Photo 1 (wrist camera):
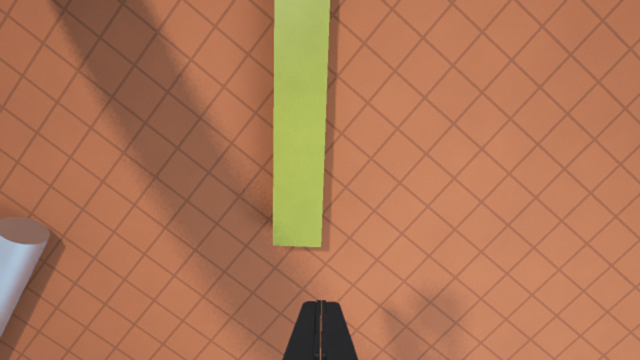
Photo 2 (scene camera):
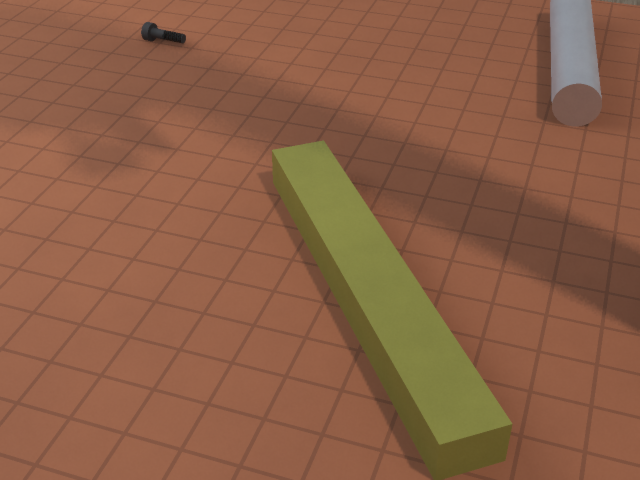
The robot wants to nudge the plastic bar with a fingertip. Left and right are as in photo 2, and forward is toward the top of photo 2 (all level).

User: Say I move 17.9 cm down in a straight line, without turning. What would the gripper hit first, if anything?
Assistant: The plastic bar
